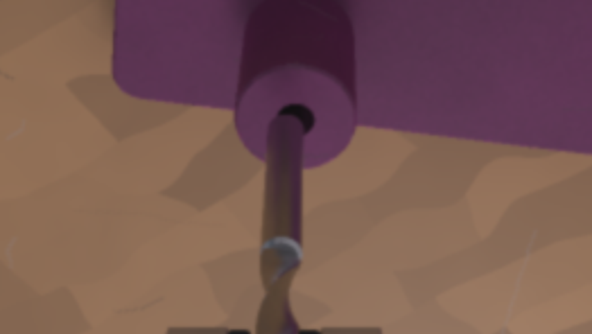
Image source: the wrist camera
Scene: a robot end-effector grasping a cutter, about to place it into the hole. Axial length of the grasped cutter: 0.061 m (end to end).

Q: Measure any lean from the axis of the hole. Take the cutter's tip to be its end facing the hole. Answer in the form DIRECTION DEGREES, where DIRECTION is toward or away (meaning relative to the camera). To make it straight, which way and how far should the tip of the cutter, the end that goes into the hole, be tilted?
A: toward 2
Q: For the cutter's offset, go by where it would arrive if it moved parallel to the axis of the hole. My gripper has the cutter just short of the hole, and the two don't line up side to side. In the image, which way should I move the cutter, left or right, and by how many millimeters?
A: Right, 1.2 mm
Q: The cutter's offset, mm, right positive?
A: -1.2 mm
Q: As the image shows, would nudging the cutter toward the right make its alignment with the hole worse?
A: No
